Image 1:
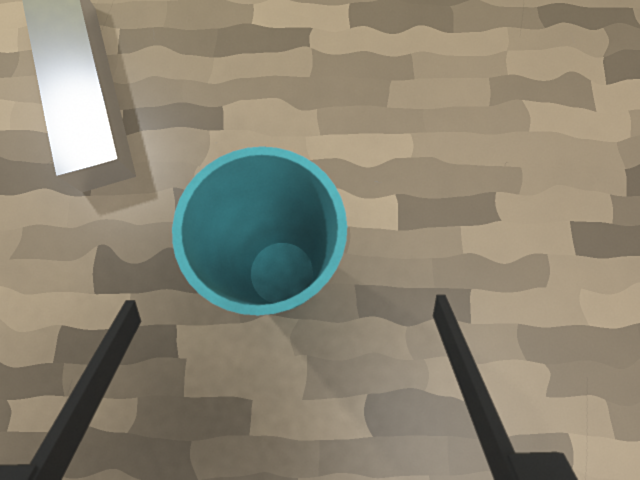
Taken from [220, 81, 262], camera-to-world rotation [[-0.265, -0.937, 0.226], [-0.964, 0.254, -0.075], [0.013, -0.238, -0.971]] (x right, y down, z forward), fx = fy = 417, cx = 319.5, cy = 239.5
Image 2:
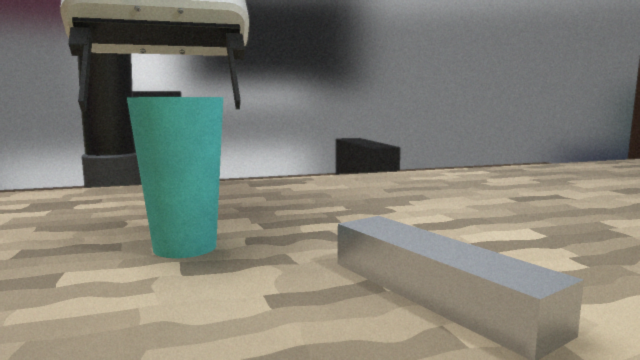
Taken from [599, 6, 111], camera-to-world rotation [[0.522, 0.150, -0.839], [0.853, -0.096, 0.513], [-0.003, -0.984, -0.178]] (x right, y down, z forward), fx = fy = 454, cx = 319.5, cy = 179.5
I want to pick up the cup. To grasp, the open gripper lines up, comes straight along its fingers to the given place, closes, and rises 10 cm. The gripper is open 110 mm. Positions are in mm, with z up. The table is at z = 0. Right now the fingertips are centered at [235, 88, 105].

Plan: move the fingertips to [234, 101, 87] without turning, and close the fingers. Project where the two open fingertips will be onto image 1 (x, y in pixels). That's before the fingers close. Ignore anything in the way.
[125, 324] and [392, 319]

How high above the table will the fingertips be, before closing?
87 mm

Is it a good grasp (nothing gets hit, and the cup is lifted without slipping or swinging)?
No.

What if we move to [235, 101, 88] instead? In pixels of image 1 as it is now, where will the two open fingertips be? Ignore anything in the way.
[124, 322] and [393, 317]

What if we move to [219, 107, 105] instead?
[92, 366] and [398, 360]

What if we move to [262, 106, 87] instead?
[103, 261] and [361, 257]

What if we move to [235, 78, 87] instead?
[179, 307] and [443, 302]

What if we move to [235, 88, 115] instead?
[127, 308] and [441, 303]

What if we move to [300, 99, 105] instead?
[84, 159] and [356, 156]

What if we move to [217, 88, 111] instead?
[139, 357] and [454, 351]

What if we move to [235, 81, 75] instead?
[181, 311] and [428, 307]
